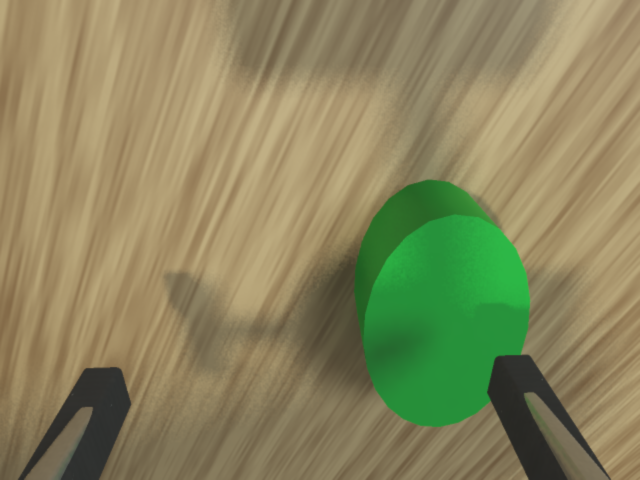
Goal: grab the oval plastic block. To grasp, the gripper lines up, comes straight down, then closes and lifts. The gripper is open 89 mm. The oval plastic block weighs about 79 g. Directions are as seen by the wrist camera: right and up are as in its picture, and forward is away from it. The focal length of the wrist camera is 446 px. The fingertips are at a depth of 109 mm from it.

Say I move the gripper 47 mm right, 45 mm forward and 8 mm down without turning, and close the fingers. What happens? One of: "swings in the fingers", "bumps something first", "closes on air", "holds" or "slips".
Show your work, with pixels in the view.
Open fingertips: (320, 366) and (575, 358)
Their height above the table: 18 mm
Way in: clear.
The fingers overlap it by 9 mm from their tips.
Width at the pads: 46 mm
Once gripped, the pads press on it about 15° from head-on.
Weight: about 79 g
Center of mass: (434, 308), 20 mm horizontally from the middle of where it's gripped
The pads can hold that.
Answer: holds

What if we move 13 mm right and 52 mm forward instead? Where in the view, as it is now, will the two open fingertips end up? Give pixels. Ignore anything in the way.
(224, 338) and (470, 331)

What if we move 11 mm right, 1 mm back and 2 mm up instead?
(171, 378) and (535, 367)
